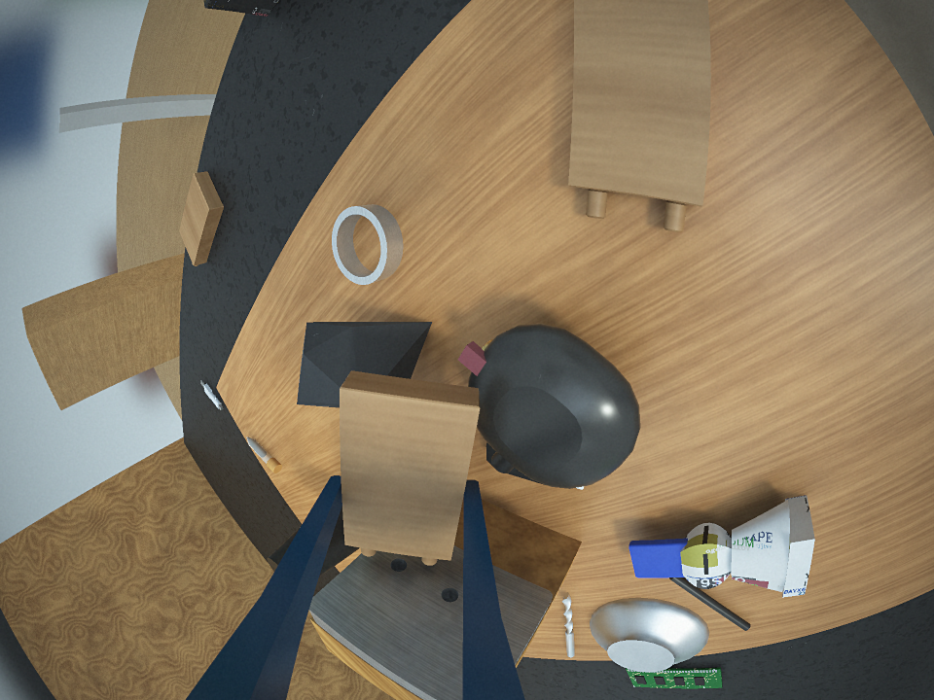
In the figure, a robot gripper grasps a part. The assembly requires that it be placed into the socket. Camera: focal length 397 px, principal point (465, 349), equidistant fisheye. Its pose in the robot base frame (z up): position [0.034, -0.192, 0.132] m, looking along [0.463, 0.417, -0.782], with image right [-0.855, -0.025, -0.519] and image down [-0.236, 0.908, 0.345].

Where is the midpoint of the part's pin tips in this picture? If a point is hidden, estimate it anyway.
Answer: (398, 556)
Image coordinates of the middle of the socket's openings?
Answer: (423, 579)
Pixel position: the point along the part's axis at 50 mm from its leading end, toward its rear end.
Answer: (405, 461)
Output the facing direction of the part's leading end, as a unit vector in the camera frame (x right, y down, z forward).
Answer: [-0.14, 0.93, 0.35]
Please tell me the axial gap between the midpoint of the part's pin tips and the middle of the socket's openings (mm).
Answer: 4.2 mm
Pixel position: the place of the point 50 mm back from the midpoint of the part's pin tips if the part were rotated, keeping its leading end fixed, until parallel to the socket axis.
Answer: (390, 469)
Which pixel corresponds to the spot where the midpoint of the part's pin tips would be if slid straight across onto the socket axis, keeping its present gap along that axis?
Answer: (423, 574)
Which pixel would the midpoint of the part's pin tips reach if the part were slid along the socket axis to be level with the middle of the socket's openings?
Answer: (399, 561)
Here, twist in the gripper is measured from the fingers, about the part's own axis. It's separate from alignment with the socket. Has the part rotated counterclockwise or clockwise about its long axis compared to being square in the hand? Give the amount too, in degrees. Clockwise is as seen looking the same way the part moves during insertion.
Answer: clockwise, 0.3 degrees
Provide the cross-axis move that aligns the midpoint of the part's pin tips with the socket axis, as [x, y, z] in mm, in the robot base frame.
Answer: [-13.2, 0.5, 1.4]
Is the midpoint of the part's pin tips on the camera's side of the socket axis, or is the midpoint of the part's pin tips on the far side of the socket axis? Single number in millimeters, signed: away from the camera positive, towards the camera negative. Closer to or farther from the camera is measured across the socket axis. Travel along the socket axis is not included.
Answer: 9.5
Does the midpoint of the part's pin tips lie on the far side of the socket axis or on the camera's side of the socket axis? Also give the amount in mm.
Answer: far side, 9.5 mm
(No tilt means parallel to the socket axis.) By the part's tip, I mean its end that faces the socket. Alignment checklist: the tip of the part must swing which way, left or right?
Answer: right
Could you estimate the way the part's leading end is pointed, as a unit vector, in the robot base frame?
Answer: [0.06, 0.99, 0.12]
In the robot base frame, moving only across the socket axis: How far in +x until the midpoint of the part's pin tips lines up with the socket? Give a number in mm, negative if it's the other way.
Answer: -13.2
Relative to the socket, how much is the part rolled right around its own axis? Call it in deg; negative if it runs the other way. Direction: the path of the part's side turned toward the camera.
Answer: 30.5
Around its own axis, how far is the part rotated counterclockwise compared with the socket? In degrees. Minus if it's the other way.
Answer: 30.5
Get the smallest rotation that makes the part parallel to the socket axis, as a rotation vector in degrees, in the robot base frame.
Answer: [-7, 0, 1]
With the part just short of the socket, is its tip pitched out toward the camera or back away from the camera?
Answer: Out toward the camera
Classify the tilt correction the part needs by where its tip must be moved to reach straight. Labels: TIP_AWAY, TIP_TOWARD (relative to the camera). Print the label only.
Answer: TIP_AWAY
